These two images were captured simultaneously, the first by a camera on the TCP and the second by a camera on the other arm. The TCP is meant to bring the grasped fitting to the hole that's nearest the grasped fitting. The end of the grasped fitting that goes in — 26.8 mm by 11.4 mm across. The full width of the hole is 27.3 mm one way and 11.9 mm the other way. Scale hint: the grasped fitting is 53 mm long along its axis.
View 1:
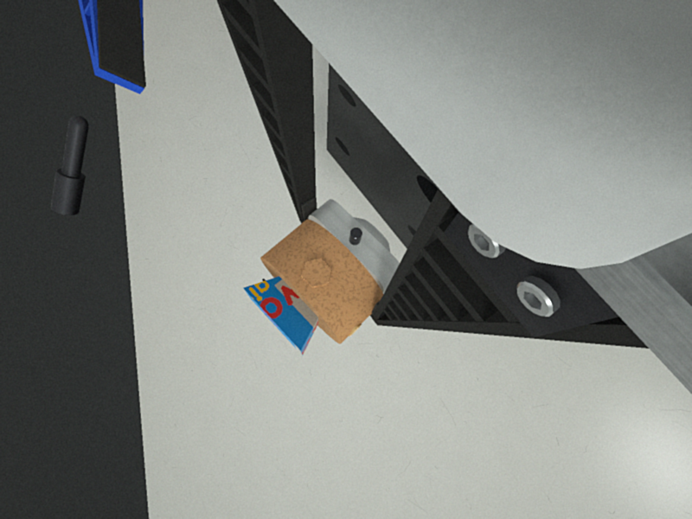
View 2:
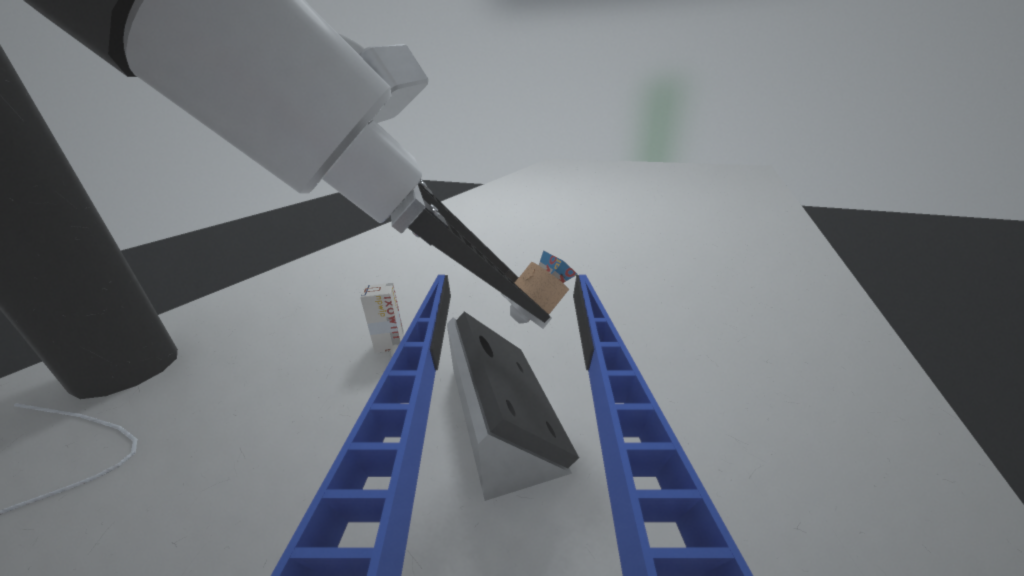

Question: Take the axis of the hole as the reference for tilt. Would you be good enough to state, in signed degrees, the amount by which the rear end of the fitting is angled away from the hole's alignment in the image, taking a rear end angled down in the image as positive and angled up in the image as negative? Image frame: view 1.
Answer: +8°
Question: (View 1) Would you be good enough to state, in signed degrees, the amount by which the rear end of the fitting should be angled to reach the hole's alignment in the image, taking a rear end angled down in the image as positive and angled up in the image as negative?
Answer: -8°
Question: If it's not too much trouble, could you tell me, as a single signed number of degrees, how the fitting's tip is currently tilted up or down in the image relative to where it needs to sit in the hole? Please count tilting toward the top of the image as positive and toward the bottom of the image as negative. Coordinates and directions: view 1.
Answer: +8°
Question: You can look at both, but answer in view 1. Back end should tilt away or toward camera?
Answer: away
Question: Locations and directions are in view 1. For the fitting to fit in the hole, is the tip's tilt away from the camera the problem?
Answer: Yes
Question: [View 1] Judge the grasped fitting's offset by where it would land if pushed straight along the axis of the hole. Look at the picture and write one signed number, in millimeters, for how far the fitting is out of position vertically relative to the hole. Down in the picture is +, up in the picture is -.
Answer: -3 mm
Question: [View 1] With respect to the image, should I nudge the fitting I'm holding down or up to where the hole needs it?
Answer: down
